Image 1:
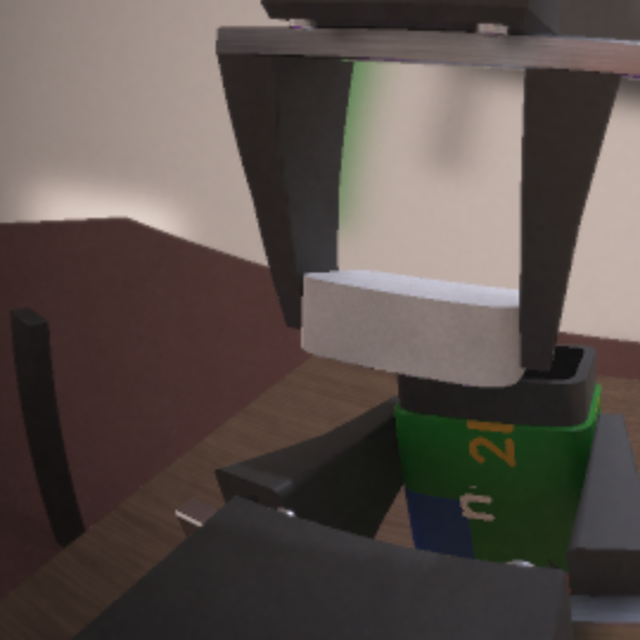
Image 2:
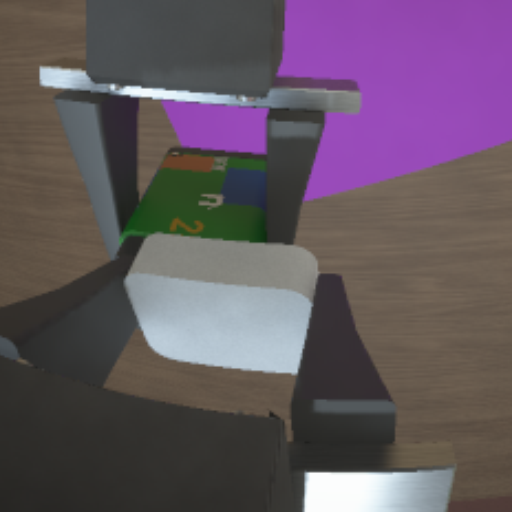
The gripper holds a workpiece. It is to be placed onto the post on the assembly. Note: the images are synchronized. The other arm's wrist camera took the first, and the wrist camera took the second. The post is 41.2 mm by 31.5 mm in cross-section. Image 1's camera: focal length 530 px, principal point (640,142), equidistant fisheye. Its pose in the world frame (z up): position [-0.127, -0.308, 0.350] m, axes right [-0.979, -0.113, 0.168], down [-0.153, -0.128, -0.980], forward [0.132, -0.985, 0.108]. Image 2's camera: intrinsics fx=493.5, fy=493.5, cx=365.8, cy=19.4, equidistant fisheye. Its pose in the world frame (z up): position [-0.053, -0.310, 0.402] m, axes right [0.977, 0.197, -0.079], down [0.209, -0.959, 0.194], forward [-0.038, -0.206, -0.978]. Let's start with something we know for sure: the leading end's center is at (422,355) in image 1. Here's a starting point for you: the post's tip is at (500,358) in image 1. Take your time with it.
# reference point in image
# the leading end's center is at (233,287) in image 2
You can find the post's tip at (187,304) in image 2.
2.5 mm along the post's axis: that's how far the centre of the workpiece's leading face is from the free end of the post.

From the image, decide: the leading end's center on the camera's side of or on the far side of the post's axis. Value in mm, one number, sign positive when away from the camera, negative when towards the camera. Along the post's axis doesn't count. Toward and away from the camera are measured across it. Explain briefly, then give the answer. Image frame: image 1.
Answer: Image 1: leading end at (422,355), post at (500,358)
Image 2: leading end at (233,287), post at (187,304)
Let g be the gap along the axis, d the offset away from image 1's camera, and s the offset to the right in image 1
s ≈ -17.3 mm
In image 1 it looks 0.4 mm out along the axis: 0.96 g + 0.27 d + 0.02 s = 0.4
In image 2 it looks 10.3 mm across the axis (right is positive): 0.59 d - 0.81 s = 10.3
Solving: g = 2.5 mm, d = -6.3 mm
=> -6.3

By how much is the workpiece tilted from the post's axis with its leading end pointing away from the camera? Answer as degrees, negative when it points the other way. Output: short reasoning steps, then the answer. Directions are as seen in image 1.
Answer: If it were straight, the workpiece would be seen about 75° from end-on
It's seen about 77° from end-on
Its back end leans 77 - 75 = 2° away from the camera, so its leading end points towards the camera
=> -2

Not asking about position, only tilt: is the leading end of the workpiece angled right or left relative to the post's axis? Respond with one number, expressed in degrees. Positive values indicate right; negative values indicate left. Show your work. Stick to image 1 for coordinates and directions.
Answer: Leading end at (422,355)
10 mm back along its center line: (424,309)
If it were straight, that would be at (420,309)
The difference has a component of 4.0 px right
At about 4.66 px/mm, that's 4.0 / 4.66 = 0.9 mm
Its back end leans asin(0.9 / 10) = 5° that way, so its leading end points left
=> -5

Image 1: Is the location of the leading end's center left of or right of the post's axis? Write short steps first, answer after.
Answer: Leading end at (422,355), post at (500,358)
Gap along the axis ≈ 2.5 mm
Pushed straight on, it lands at (423,366)
Its miss has a component of 78.3 px left
Scale that way ≈ 4.51 px/mm
Offset = 78.3 / 4.51 = 17.4 mm
=> left

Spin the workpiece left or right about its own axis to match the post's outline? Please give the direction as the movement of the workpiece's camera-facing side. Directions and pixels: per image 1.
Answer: left
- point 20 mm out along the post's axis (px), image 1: (498,272)
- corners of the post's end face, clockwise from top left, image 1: (388,367), (441,336), (597,345), (584,384)
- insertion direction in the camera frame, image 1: [0.00, 0.99, -0.13]
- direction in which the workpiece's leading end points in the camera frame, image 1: [-0.07, 0.98, -0.20]
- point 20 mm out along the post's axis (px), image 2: (172,356)
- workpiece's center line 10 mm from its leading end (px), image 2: (226,315)
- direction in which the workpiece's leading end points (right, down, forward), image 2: [-0.01, -0.29, 0.96]
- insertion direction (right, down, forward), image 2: [-0.09, -0.23, 0.97]
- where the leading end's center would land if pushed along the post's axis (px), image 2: (234,281)
